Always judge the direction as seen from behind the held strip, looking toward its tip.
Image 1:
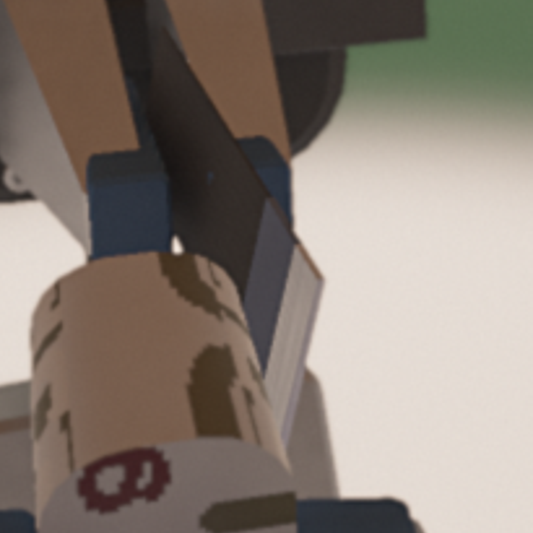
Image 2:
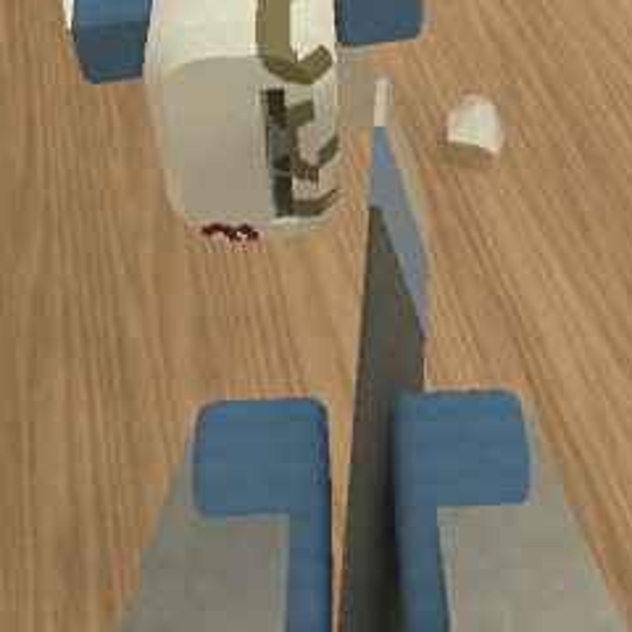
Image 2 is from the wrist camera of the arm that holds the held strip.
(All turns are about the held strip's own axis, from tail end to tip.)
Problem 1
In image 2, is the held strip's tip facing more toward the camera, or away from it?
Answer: away

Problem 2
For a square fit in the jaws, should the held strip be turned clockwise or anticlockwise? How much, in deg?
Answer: 12 deg clockwise

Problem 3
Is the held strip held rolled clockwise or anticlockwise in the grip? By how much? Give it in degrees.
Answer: 12 deg anticlockwise
